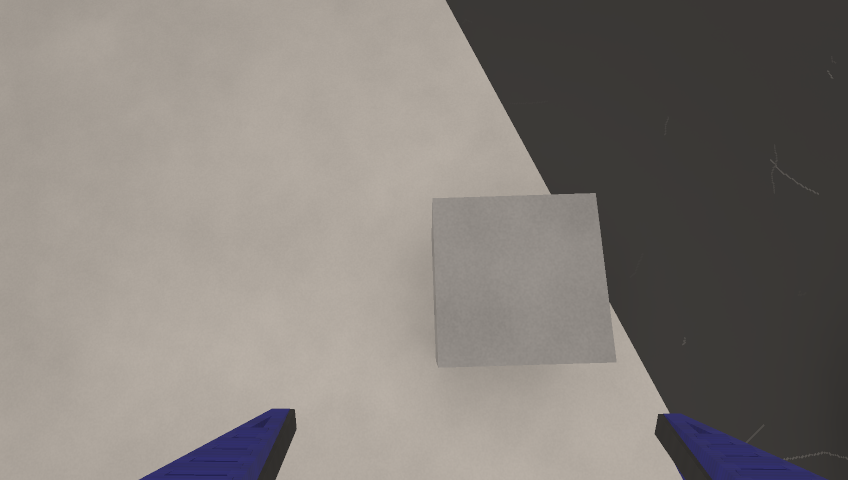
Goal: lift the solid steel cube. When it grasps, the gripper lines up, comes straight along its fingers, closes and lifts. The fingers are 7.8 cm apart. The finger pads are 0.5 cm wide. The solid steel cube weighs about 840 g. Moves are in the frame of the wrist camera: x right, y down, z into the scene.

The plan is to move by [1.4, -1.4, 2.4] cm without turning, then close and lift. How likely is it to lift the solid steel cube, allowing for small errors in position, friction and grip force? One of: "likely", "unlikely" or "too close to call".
too close to call

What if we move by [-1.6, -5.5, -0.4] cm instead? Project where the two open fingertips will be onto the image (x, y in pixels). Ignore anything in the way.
[214, 163] and [590, 165]

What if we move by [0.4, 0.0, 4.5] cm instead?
[350, 361] and [594, 364]
